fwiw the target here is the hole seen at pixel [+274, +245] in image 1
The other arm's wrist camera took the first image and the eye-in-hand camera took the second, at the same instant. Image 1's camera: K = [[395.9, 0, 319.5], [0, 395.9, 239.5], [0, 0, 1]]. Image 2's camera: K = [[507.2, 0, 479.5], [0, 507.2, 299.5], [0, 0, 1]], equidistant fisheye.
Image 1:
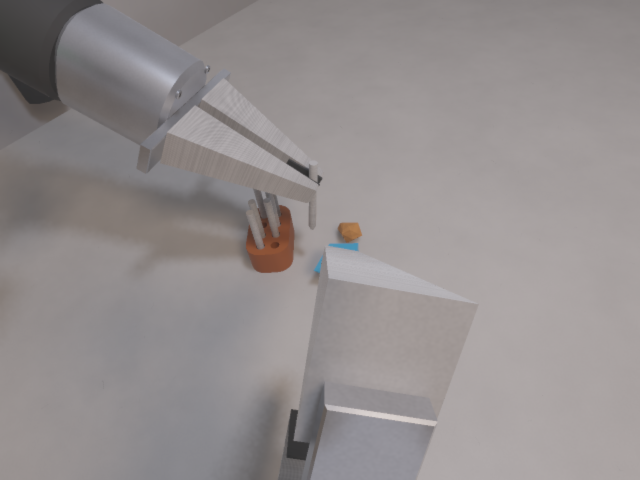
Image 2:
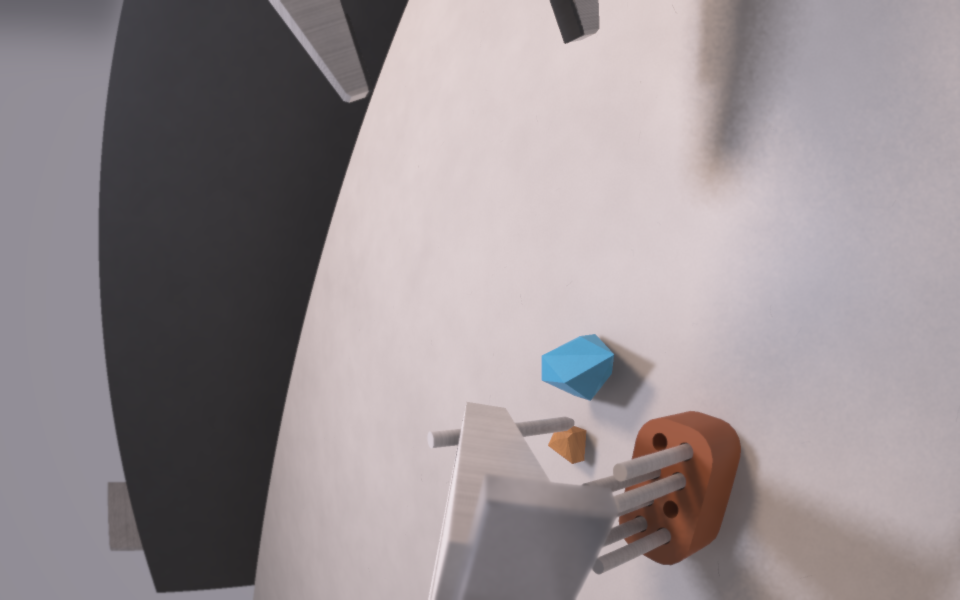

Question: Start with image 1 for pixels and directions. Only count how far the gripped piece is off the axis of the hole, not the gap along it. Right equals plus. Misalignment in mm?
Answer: 28.1 mm
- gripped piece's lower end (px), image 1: (312, 228)
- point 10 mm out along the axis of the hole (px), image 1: (272, 235)
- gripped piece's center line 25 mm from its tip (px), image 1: (312, 200)
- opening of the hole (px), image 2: (659, 442)
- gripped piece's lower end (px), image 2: (572, 422)
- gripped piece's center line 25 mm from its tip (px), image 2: (511, 430)
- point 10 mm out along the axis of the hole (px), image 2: (642, 446)
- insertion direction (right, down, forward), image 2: [0.82, 0.05, 0.57]
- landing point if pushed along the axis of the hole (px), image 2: (598, 418)
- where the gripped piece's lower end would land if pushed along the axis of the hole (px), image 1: (314, 241)
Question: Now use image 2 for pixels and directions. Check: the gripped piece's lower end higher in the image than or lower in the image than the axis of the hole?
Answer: higher
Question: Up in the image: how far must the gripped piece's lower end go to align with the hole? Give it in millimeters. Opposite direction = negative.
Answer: -12.8
